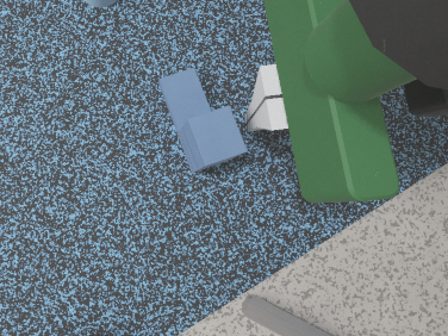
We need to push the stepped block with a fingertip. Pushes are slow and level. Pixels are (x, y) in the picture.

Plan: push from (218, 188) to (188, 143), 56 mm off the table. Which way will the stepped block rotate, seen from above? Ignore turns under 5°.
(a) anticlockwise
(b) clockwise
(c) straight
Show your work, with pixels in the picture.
In the picture, it goes mostly up.
The center of mass is at (204, 133). Projected to the push's height, it's at (211, 127).
The push's line passes left of the center of mass.
Pushing up, left of the center of mass, turns it clockwise.
Answer: b
